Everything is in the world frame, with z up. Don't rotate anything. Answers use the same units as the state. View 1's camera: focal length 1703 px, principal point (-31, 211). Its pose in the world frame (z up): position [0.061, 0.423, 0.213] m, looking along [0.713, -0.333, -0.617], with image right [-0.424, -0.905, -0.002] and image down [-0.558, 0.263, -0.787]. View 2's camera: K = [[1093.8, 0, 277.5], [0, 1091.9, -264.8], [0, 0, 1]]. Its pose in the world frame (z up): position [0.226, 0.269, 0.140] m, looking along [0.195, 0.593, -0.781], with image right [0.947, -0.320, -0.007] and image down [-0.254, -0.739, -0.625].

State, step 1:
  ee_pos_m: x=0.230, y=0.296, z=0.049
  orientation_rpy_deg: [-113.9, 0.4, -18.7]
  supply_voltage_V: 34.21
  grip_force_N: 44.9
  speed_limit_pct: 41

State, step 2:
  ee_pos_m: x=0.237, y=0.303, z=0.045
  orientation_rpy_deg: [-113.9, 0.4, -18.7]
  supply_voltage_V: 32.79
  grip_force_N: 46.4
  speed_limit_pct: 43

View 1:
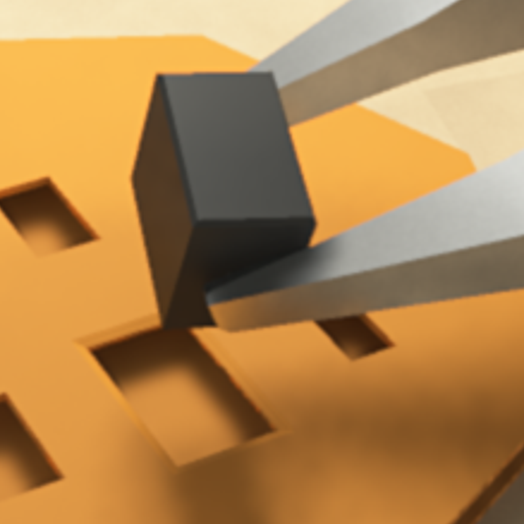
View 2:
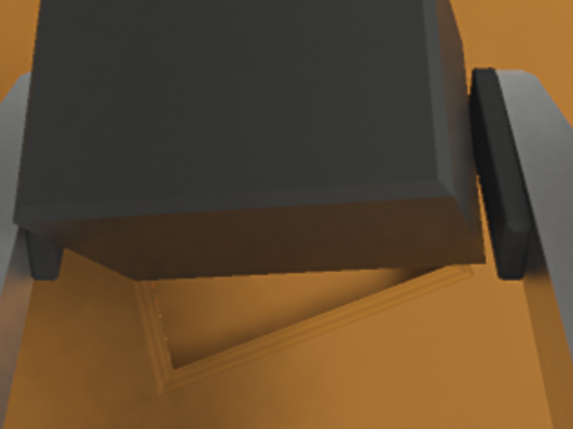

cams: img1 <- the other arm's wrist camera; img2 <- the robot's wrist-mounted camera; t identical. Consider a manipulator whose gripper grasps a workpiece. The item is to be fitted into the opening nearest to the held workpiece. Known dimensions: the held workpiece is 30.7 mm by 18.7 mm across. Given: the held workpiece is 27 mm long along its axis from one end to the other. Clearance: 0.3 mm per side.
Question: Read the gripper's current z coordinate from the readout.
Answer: 0.045
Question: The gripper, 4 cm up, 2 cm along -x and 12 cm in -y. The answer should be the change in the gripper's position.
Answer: x=-0.020, y=-0.120, z=0.040
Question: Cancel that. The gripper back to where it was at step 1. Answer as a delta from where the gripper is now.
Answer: x=-0.007, y=-0.007, z=0.004
